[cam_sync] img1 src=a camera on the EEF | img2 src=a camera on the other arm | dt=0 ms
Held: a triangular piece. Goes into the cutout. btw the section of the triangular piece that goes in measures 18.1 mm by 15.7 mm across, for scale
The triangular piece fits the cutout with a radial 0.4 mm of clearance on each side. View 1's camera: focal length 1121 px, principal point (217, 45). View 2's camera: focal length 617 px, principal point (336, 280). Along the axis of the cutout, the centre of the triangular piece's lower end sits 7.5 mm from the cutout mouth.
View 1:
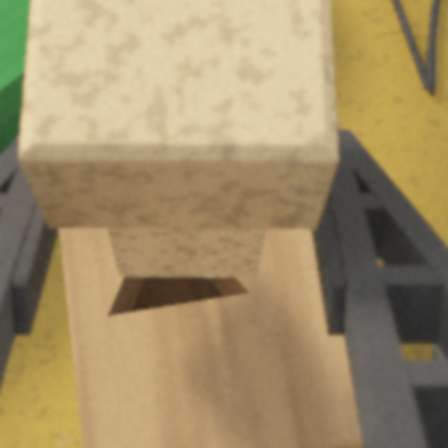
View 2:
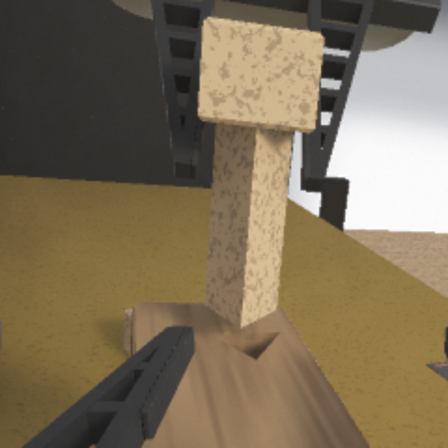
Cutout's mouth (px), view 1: (172, 264)
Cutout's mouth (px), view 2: (248, 340)
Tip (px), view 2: (240, 314)

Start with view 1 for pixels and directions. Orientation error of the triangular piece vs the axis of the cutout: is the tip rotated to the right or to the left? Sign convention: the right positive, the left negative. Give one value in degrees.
-0.4
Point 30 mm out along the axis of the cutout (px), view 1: (163, 184)
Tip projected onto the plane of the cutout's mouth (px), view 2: (238, 342)
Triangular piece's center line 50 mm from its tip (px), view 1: (183, 89)

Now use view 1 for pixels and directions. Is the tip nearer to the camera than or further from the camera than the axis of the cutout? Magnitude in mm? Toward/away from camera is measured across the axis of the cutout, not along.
Further, 1 mm

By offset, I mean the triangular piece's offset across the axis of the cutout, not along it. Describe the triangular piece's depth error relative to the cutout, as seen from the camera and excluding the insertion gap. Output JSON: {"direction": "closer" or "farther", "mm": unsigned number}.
{"direction": "farther", "mm": 1}
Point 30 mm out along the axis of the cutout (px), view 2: (259, 225)
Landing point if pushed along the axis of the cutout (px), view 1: (190, 256)
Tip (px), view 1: (189, 238)

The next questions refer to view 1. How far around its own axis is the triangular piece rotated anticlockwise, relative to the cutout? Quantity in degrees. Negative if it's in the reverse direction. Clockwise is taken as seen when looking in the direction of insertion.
-9.6

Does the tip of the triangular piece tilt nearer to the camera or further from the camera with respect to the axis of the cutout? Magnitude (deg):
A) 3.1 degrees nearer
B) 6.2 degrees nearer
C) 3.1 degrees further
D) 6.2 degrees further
C
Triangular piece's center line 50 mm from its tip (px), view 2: (257, 104)

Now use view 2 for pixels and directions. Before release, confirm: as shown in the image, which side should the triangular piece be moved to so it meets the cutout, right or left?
Right

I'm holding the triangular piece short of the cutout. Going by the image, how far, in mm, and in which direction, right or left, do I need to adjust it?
2 mm, right
